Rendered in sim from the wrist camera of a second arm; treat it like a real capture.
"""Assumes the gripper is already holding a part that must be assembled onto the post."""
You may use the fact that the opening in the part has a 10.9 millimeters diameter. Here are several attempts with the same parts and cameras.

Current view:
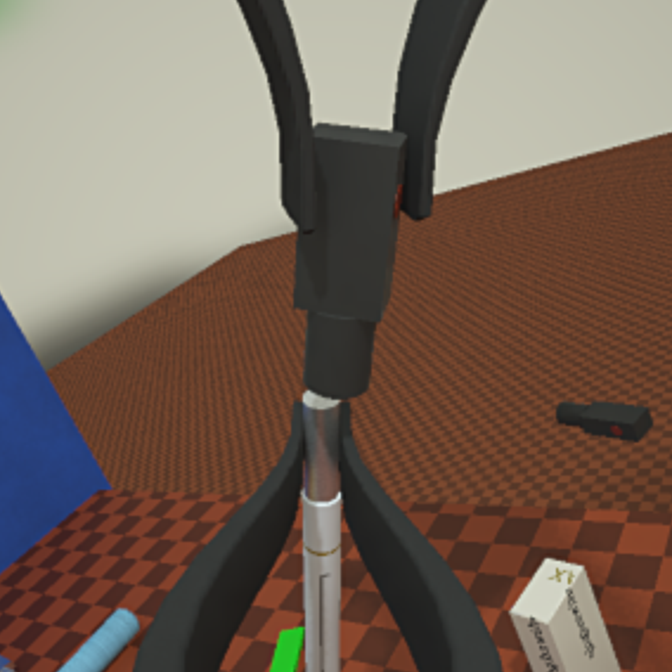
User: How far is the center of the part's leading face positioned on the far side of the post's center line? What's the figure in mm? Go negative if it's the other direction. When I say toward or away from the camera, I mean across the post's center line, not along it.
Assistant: -8.7
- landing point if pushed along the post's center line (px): (336, 417)
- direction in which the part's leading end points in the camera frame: [-0.07, 0.89, 0.45]

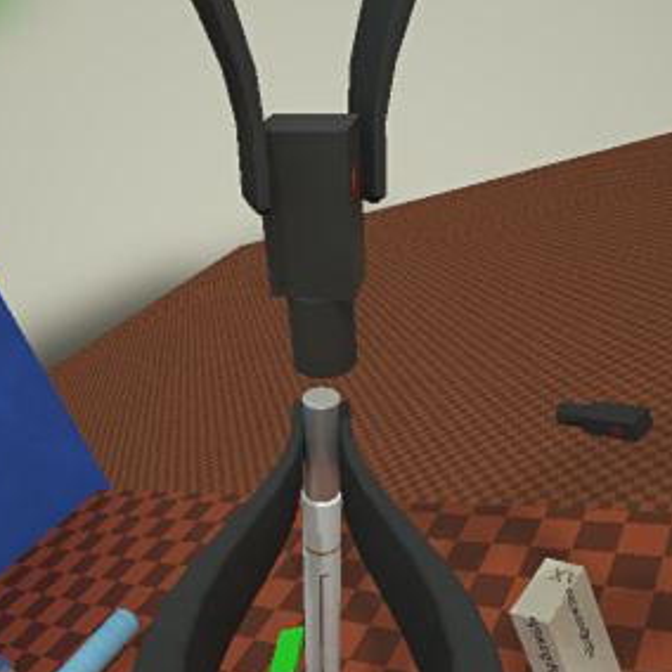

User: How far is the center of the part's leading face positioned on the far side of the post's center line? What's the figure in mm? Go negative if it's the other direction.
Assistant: -1.1
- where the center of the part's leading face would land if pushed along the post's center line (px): (325, 400)
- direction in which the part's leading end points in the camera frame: [0.06, 0.87, 0.49]

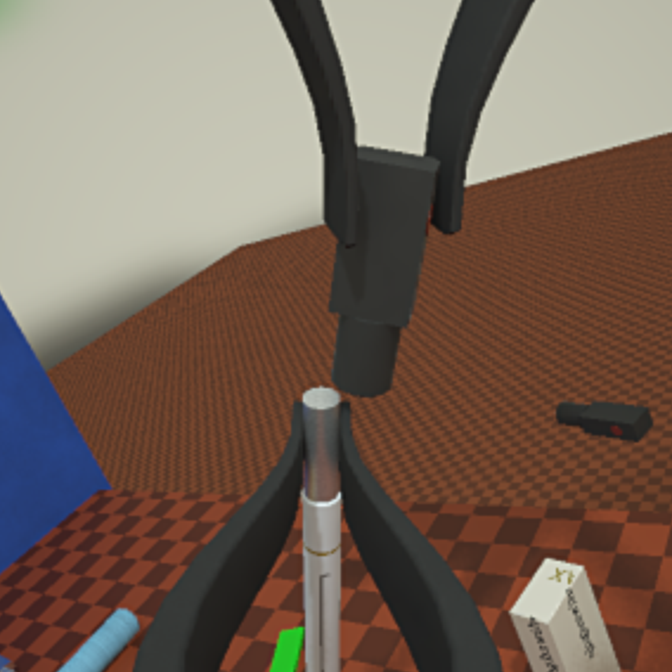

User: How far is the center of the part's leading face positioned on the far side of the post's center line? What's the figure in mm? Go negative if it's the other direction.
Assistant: 5.7
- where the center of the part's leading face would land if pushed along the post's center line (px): (361, 386)
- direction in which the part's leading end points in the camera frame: [-0.11, 0.89, 0.44]

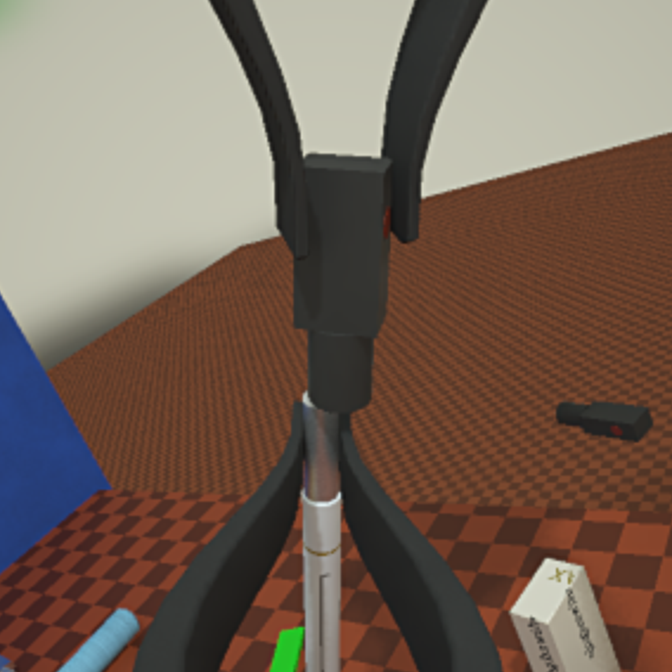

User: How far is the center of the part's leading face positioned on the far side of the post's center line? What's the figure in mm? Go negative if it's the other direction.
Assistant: -3.1
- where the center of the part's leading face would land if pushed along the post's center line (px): (339, 404)
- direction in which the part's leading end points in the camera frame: [-0.01, 0.91, 0.42]
